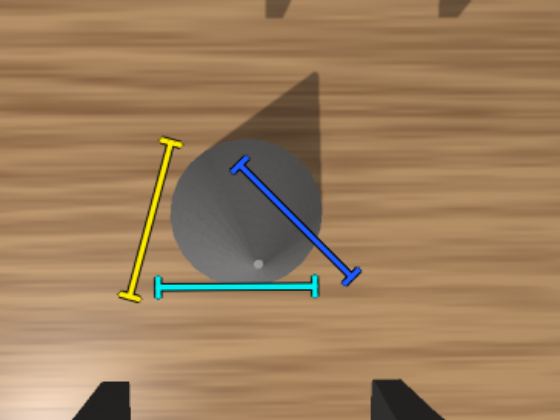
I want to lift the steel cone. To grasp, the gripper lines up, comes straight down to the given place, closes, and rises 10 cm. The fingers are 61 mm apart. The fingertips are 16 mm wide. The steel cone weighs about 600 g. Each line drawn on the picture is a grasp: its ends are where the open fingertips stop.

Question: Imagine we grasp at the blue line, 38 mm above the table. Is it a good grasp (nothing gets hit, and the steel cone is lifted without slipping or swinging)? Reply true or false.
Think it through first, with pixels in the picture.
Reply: Open fingertips: (239, 164) and (351, 276)
Way in: clear.
The fingers overlap it by 8 mm from their tips.
They meet a corner or a slope.
That's too steep for friction to hold.
Answer: false
